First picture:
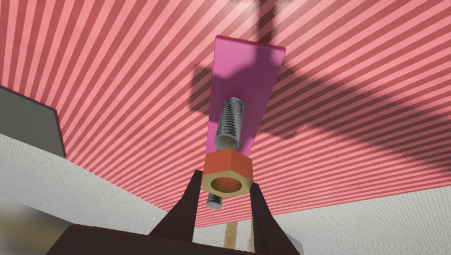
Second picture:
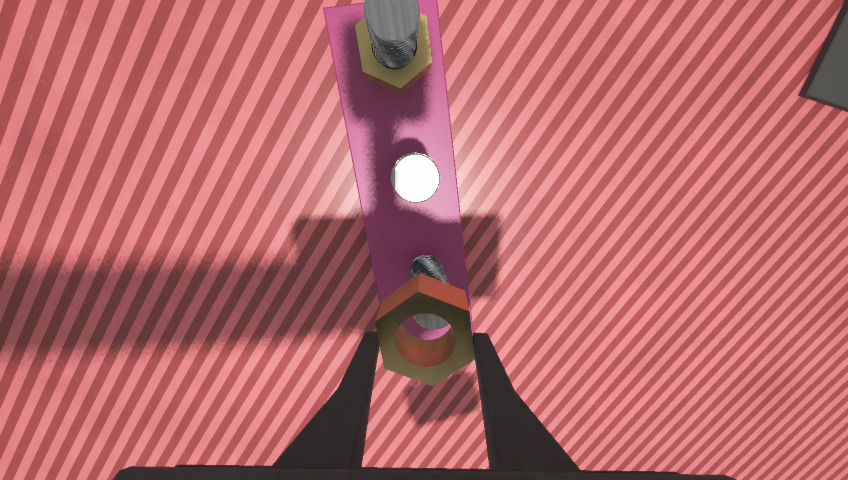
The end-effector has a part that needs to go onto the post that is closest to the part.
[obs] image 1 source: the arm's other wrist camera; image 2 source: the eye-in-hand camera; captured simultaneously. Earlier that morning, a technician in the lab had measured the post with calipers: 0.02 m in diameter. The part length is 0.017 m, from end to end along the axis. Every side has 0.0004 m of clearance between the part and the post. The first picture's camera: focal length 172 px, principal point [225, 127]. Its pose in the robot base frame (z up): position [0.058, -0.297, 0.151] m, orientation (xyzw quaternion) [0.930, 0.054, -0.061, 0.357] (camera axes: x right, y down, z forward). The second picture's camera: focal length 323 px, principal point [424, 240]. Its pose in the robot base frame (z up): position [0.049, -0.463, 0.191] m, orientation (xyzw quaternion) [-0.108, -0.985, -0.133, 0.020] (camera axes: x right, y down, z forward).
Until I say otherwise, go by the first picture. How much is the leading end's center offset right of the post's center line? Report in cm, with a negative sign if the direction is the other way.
0.4

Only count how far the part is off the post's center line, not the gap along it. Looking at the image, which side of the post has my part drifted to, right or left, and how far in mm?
Right, 4 mm

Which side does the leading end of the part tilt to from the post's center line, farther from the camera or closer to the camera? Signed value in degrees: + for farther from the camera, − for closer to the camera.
-1

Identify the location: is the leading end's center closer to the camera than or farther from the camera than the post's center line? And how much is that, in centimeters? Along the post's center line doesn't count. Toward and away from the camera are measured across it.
Farther, 0.6 cm

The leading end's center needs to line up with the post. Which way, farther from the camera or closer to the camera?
Closer
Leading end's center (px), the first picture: [227, 163]
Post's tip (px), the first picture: [226, 143]
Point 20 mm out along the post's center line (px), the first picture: [221, 165]
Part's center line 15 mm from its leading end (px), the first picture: [226, 182]
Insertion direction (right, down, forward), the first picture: [0.15, -0.66, 0.74]
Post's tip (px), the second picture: [434, 310]
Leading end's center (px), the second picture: [426, 316]
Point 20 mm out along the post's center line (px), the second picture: [439, 335]
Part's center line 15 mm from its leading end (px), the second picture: [425, 337]
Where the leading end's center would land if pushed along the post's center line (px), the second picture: [424, 301]
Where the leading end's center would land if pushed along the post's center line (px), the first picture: [230, 149]

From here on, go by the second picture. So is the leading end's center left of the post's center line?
Yes

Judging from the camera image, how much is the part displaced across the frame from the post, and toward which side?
4 mm toward the left
